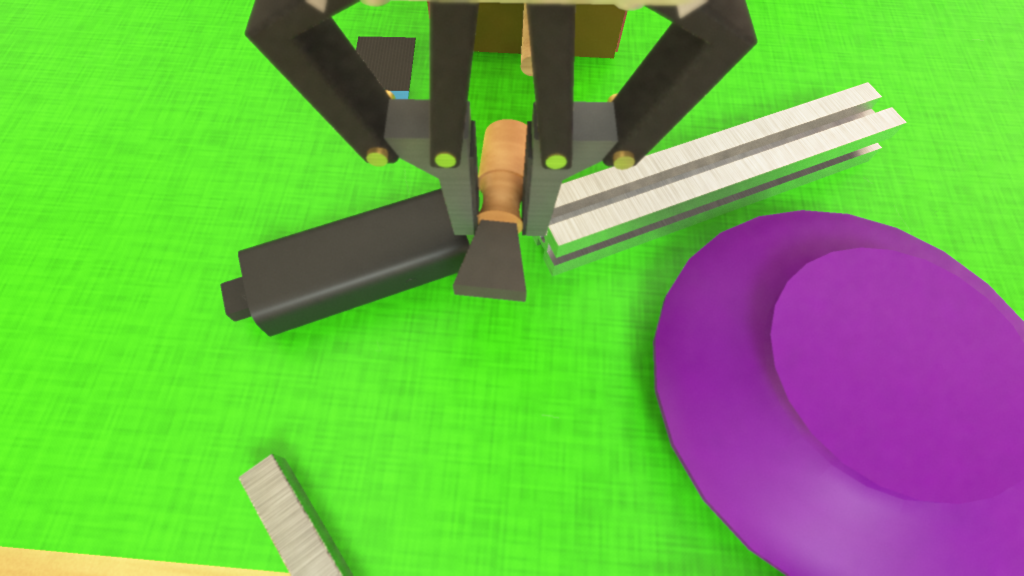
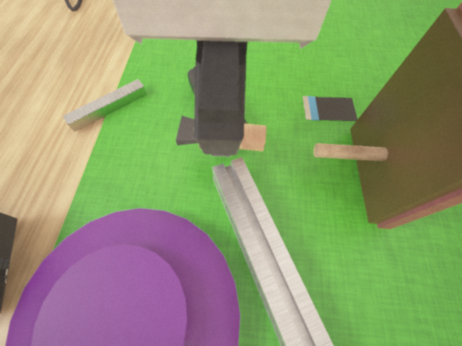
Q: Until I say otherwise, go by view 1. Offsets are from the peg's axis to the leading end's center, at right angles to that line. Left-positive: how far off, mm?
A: 6 mm

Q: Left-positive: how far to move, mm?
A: -6 mm

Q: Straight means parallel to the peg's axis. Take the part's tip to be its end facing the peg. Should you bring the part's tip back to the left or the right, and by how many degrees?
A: The left, 3°

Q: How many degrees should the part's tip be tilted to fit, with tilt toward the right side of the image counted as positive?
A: -3°
